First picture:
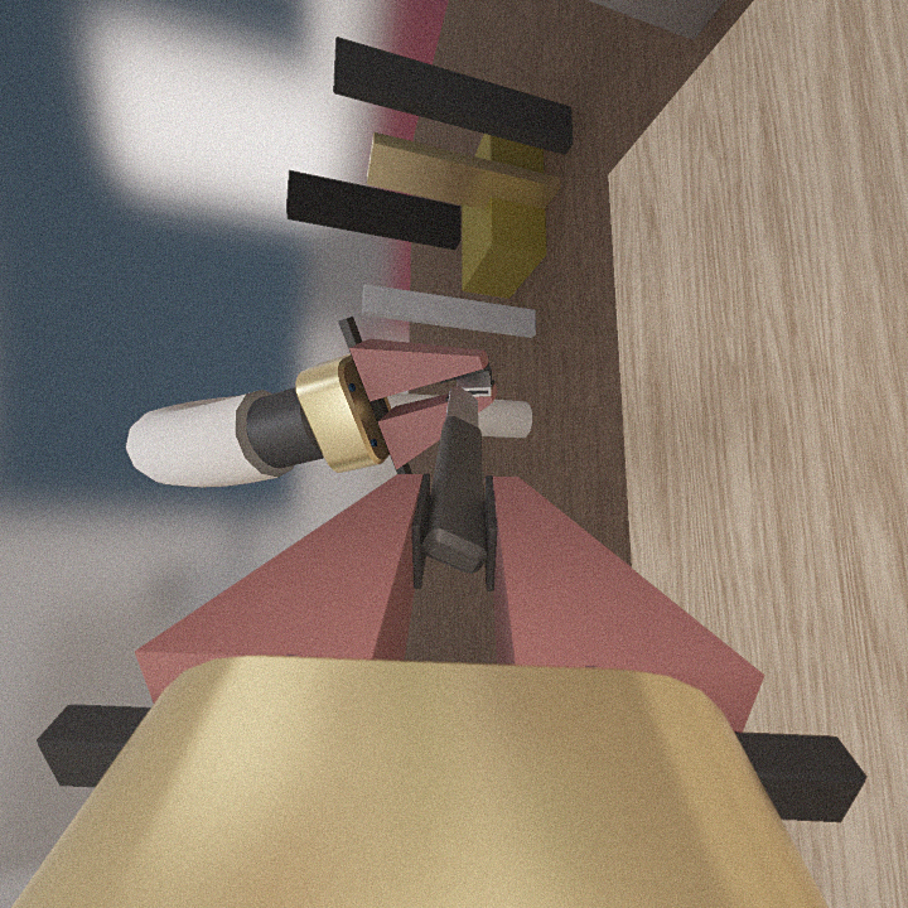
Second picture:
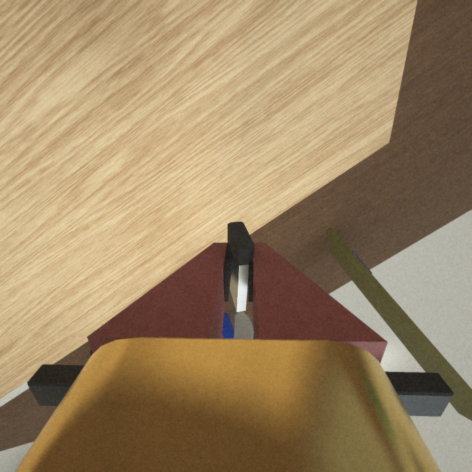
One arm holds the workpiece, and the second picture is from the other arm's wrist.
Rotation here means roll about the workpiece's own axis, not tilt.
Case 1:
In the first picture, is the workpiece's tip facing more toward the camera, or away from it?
Away
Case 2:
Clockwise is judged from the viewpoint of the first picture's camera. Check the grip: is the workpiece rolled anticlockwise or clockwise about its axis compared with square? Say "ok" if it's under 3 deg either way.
Clockwise
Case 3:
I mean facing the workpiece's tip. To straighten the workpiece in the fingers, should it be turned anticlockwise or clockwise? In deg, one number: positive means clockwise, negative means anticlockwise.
26
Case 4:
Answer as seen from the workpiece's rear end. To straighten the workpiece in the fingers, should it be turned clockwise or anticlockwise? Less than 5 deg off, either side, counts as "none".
Anticlockwise
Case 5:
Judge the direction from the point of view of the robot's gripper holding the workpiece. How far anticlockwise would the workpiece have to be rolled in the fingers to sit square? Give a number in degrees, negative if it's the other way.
26
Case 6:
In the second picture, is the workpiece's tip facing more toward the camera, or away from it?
Toward
